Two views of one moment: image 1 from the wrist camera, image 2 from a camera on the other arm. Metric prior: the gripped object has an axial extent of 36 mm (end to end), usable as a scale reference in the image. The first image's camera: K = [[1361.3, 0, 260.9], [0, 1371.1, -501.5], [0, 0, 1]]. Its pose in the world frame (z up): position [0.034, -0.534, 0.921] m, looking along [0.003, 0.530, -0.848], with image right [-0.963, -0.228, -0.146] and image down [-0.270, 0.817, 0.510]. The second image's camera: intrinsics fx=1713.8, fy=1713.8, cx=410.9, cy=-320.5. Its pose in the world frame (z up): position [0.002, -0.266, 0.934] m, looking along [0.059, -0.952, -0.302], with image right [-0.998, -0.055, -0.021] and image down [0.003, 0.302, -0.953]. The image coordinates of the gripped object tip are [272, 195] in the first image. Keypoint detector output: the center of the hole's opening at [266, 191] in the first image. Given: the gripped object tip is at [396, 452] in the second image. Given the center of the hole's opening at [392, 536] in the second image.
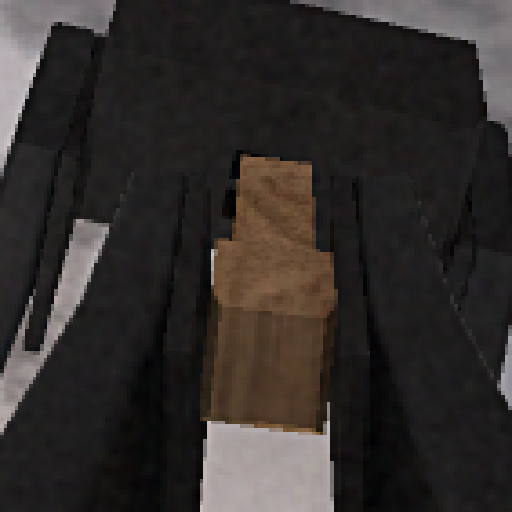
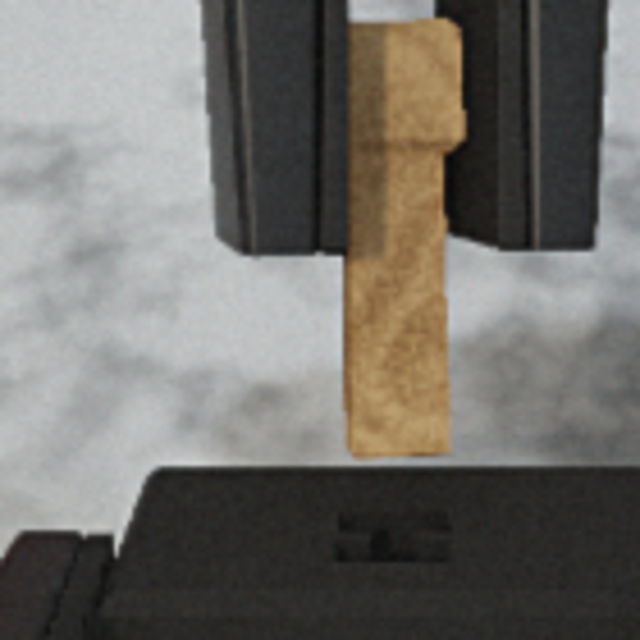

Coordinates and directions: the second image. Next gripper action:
Swing the gripped object's tail end 15° nearer to the camera, pivoting on its tip. Twist it 7° clockwise, as seen from its tail end. Shift the gripped object 4 mm nearer to the camera. Then push it straight in.
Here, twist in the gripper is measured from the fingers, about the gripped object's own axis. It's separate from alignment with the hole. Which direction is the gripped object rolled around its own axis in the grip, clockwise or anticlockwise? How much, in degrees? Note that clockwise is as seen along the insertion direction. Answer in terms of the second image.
6° clockwise
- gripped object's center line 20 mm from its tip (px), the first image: [270, 280]
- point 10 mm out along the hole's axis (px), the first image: [261, 252]
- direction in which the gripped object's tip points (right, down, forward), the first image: [0.02, 0.08, 1.00]
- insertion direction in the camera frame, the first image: [0.06, -0.19, 0.98]
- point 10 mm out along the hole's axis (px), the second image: [392, 412]
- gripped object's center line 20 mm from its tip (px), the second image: [391, 205]
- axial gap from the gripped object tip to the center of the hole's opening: 5 mm
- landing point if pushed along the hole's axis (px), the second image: [396, 516]
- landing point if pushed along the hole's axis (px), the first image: [275, 164]
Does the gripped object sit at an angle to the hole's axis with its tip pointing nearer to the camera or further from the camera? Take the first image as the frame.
further
